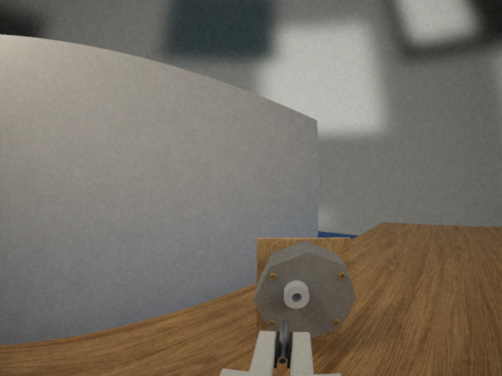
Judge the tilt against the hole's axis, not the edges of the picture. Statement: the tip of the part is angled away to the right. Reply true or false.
true

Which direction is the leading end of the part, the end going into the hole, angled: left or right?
right

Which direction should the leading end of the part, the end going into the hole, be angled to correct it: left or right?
left

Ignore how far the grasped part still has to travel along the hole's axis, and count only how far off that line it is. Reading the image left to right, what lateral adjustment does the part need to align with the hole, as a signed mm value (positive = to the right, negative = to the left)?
+9.7 mm

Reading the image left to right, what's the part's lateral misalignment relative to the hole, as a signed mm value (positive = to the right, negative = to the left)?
-9.7 mm

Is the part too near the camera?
No

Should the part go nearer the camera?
Yes

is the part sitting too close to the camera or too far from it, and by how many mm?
too far from the camera, 17.3 mm
